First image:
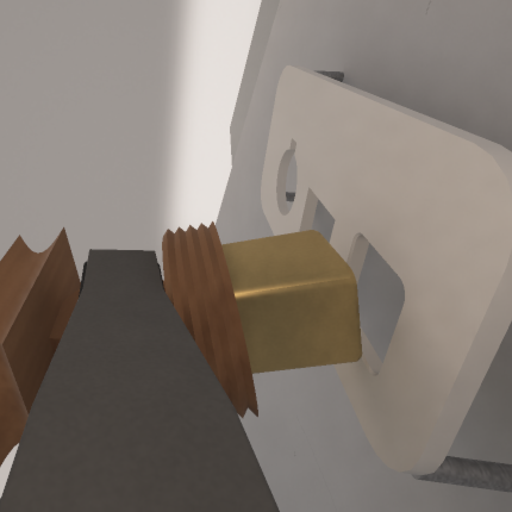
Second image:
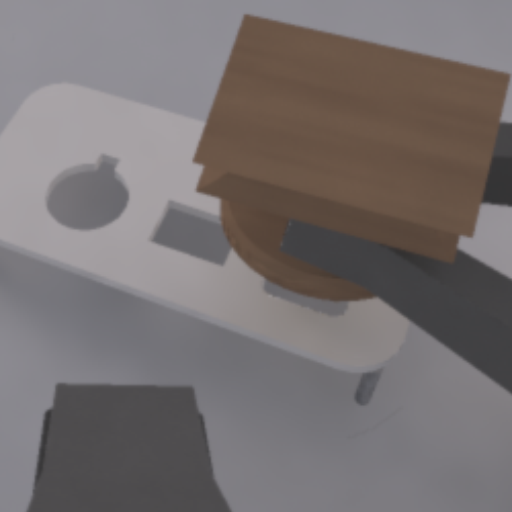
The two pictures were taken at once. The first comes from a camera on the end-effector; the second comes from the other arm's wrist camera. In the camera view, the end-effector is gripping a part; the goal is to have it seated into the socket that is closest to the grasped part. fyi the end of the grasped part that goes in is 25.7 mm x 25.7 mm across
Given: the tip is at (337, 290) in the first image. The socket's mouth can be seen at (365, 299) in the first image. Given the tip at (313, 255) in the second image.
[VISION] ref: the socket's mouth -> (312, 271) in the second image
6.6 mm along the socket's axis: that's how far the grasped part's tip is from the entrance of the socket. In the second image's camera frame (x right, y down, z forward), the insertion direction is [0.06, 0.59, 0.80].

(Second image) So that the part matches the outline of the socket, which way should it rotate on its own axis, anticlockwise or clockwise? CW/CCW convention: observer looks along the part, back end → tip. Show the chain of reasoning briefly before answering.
Across its tip, its midline runs from (275, 244) to (352, 266)
Matched to the socket, that would run from (275, 242) to (352, 268)
So it's rolled about 4° anticlockwise
Answer: clockwise
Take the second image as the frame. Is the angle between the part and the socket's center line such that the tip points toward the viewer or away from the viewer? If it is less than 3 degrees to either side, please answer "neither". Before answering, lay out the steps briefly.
If it were straight, the part would be seen about 35° from end-on
It's seen about 19° from end-on
Its back end leans 35 - 19 = 16° toward the viewer, so its tip points away from the viewer
Answer: away
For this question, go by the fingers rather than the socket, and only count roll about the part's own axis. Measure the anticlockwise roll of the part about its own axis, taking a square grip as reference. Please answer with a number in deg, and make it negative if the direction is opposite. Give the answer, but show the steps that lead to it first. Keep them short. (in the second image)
Across its tip, its midline runs from (275, 244) to (352, 266)
Square in the fingers, that would run from (275, 244) to (352, 266)
So it's rolled about 0°
Answer: 0
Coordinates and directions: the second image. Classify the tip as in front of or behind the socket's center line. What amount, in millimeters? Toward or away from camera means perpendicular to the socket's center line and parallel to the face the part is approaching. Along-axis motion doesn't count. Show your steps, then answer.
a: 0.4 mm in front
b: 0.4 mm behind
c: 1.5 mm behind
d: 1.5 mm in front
The second image: tip at (313, 255), socket at (312, 271)
The first image: tip at (337, 290), socket at (365, 299)
Let g be the gap along the axis, d the offset away from the second image's camera, and s the offset to the right in the second image
s ≈ -0.9 mm
In the second image it looks 4.9 mm out along the axis: 0.55 g + 0.83 d = 4.9
In the first image it looks 6.0 mm out along the axis: 0.9 g - 0.2 d - 0.38 s = 6.0
Solving: g = 6.6 mm, d = 1.5 mm
Answer: c
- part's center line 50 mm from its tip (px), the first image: (146, 317)
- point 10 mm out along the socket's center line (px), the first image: (324, 295)
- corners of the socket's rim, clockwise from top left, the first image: (356, 230), (407, 289), (375, 380), (335, 307)
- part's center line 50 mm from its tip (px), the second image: (330, 193)
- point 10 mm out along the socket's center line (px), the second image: (316, 253)
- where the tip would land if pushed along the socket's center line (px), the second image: (310, 267)
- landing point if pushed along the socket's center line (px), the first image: (364, 292)
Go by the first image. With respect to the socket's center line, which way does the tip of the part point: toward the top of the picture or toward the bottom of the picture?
up
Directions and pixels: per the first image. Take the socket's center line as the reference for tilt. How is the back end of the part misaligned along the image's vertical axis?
Tilted down
